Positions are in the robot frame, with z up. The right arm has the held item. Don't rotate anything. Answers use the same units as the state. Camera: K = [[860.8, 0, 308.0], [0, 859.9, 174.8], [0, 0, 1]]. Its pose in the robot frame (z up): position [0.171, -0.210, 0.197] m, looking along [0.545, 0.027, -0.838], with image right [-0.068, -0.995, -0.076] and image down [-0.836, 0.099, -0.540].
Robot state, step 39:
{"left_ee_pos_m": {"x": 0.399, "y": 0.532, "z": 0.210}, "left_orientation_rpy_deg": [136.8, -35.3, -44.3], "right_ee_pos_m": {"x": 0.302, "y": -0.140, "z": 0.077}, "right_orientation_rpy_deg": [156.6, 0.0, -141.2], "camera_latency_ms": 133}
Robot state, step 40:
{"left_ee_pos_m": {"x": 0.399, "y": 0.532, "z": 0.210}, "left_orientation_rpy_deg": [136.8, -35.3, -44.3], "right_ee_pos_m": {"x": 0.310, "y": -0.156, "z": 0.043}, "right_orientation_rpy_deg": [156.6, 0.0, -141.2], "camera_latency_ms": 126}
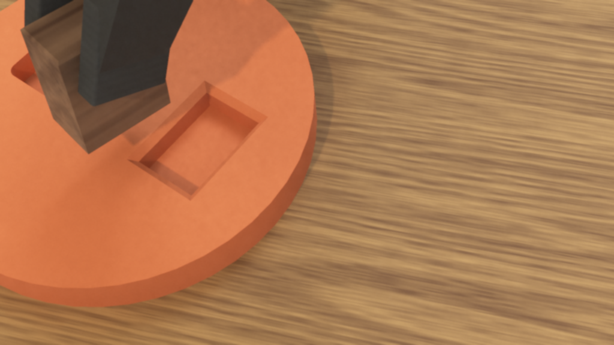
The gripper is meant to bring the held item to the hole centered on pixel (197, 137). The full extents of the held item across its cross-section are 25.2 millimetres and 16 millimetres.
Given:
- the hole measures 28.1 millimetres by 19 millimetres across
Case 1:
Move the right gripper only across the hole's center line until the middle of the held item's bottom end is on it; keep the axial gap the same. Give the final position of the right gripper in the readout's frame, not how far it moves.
{"x": 0.309, "y": -0.175, "z": 0.043}
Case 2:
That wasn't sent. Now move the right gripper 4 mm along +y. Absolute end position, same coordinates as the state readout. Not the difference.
{"x": 0.310, "y": -0.152, "z": 0.043}
